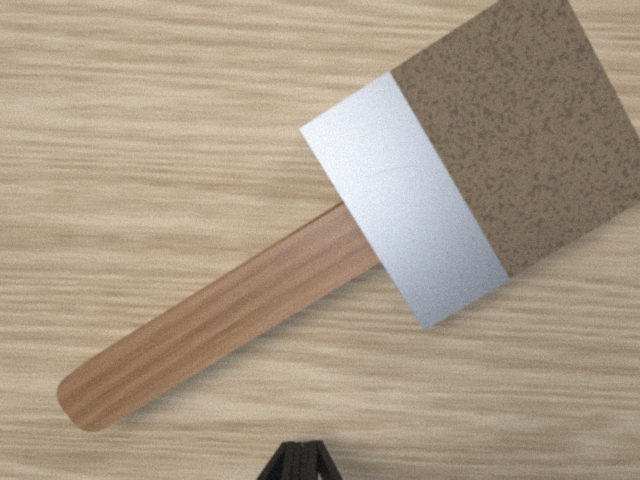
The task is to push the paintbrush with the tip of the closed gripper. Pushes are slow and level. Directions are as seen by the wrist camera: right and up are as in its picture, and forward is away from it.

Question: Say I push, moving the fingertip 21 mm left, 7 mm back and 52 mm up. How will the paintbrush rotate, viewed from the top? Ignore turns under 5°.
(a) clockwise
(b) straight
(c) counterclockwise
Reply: a
